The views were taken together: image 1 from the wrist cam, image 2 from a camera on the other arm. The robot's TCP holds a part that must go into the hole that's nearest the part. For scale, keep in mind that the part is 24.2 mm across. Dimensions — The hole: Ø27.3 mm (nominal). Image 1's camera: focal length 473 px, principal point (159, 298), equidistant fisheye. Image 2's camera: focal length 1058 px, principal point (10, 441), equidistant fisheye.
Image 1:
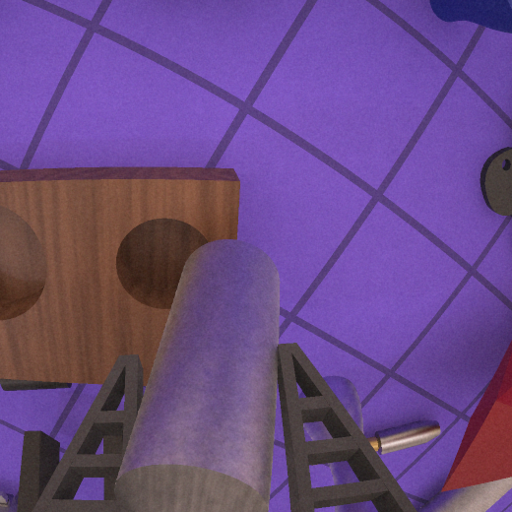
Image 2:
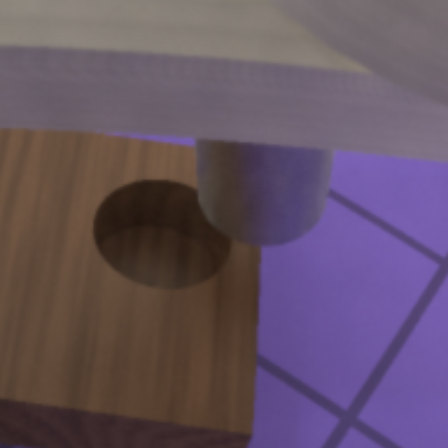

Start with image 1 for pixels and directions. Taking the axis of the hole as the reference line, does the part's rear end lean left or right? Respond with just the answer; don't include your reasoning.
left

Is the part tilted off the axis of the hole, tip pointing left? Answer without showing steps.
no

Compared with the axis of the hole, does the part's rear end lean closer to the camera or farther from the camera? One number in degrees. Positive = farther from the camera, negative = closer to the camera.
10

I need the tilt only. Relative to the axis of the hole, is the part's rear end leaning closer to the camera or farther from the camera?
farther

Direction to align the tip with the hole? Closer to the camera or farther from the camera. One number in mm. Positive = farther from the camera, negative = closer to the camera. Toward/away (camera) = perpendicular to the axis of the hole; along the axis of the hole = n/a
0.7

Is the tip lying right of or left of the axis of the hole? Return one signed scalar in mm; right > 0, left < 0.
16.9

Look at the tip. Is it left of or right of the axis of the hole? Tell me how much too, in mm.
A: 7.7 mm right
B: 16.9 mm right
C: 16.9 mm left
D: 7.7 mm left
B
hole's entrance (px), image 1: (165, 265)
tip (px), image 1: (230, 282)
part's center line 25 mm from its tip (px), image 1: (219, 351)
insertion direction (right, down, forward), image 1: [0.05, -0.45, 0.89]
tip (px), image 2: (262, 188)
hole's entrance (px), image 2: (162, 232)
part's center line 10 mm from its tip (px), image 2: (264, 159)
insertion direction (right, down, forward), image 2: [0.00, 0.45, 0.89]
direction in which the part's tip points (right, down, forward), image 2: [0.18, 0.30, 0.94]
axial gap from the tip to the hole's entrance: 14.5 mm
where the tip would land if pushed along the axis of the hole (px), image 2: (248, 236)
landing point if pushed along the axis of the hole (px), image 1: (226, 260)
